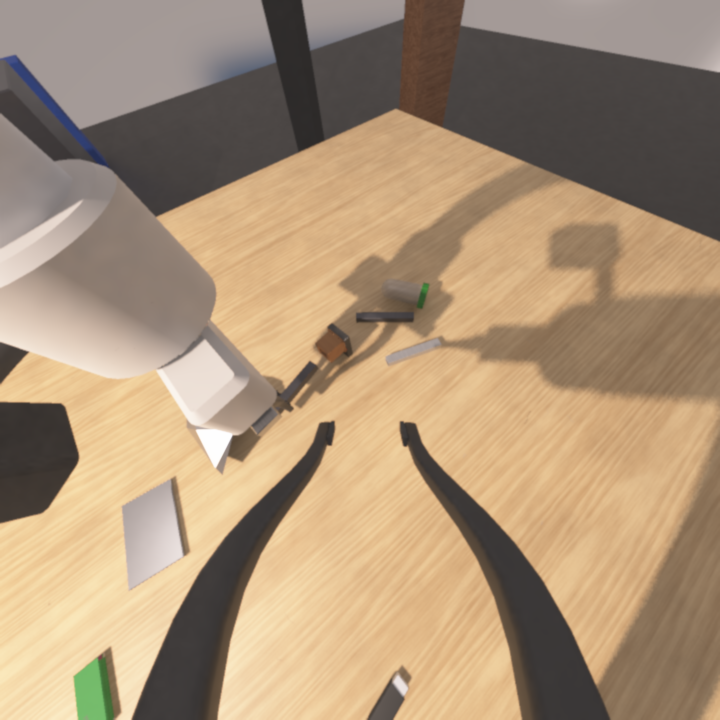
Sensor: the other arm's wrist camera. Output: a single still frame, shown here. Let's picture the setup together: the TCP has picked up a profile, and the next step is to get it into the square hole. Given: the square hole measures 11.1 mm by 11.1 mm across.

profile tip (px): (314, 364)
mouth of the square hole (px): (323, 353)
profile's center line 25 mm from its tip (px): (299, 382)
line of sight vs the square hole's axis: 79°
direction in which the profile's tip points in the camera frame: [0.57, -0.75, 0.33]
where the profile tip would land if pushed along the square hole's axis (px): (325, 354)
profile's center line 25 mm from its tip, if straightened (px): (296, 380)
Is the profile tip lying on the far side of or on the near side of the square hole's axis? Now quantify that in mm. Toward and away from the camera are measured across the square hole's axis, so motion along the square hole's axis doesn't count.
Can't tell exactly from this view: somewhere between 23 mm to the near side and 2 mm to the far side. I'd look again from closer, or from another side.
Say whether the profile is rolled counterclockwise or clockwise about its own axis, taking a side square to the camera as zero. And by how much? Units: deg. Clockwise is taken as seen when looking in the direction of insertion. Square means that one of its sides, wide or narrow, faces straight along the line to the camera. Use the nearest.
Can't tell exactly from this view: somewhere between 16° counterclockwise and 66° counterclockwise. A closer look or another angle would help.
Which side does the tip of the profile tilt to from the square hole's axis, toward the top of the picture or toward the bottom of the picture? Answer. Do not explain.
up
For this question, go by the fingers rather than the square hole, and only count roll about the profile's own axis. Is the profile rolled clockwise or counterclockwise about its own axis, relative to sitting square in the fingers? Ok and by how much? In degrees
Hard to tell from this view: somewhere between 6° clockwise and 44° counterclockwise. A closer look or another angle would help.
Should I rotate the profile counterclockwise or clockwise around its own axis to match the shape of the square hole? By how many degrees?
Can't tell exactly from this view: probably between 29° clockwise and 21° counterclockwise. A closer look or another angle would help.
